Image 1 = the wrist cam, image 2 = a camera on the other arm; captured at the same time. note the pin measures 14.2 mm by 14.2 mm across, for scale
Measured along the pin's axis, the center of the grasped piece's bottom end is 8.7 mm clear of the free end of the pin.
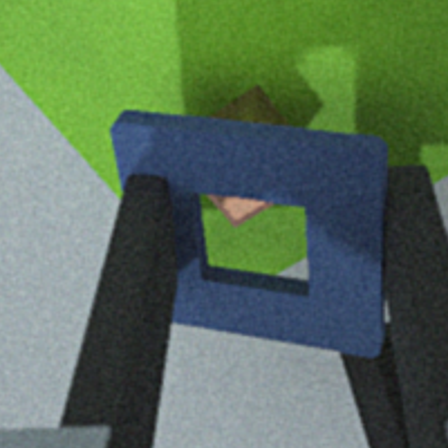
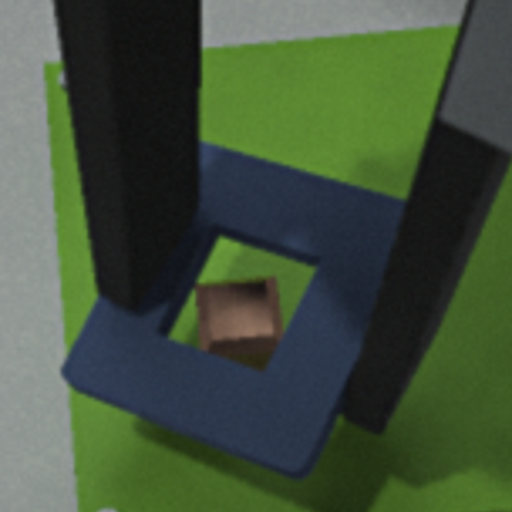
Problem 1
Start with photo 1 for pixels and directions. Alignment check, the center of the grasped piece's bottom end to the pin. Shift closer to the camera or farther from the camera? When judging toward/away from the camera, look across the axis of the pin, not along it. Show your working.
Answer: Photo 1: leading end at (257, 230), pin at (241, 186)
Photo 2: leading end at (245, 309), pin at (239, 310)
Let g be the gap along the axis, d the offset away from photo 1's camera, and s the offset to the right in photo 1
s ≈ 3.8 mm
In photo 1 it looks 7.0 mm out along the axis: 0.48 g + 0.88 d - 0.02 s = 7.0
In photo 2 it looks 0.1 mm out along the axis: 0.51 g - 0.67 d - 0.54 s = 0.1
Solving: g = 8.6 mm, d = 3.3 mm
=> Closer
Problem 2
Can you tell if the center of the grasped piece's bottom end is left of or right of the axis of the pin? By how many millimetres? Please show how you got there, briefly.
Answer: Leading end at (257, 230), pin at (241, 186)
Gap along the axis ≈ 8.7 mm
Pushed straight on, it lands at (260, 205)
Its miss has a component of 21.3 px right
Scale that way ≈ 5.56 px/mm
Offset = 21.3 / 5.56 = 3.8 mm
=> 3.8 mm right
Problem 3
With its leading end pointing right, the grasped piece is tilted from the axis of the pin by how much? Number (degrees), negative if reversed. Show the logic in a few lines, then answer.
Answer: Leading end at (257, 230)
10 mm back along its center line: (240, 267)
If it were straight, that would be at (253, 260)
The difference has a component of 12.5 px left
At about 6.0 px/mm, that's 12.5 / 6.0 = 2.1 mm
Its tail end leans asin(2.1 / 10) = 12° that way, so its leading end points right
=> 12
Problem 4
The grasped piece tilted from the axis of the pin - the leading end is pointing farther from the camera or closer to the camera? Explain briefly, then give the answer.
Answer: Leading end at (257, 230)
10 mm back along its center line: (240, 267)
If it were straight, that would be at (253, 260)
The difference has a component of 9.7 px farther from the camera
At about 5.03 px/mm, that's 9.7 / 5.03 = 1.9 mm
Its tail end leans asin(1.9 / 10) = 11° that way, so its leading end points closer to the camera
=> Closer
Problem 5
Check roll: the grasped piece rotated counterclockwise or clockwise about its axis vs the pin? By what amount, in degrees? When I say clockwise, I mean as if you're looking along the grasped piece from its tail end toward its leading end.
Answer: 34 degrees clockwise
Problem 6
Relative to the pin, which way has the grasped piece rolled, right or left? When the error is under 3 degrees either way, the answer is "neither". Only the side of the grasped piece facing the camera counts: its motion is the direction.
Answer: Right
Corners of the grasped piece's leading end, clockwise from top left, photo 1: (118, 106), (388, 136), (384, 342), (154, 303)
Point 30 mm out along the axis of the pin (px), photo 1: (227, 278)
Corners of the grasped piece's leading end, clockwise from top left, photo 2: (190, 150), (435, 223), (306, 485), (67, 388)
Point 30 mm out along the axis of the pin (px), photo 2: (236, 197)
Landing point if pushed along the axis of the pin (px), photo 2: (245, 336)
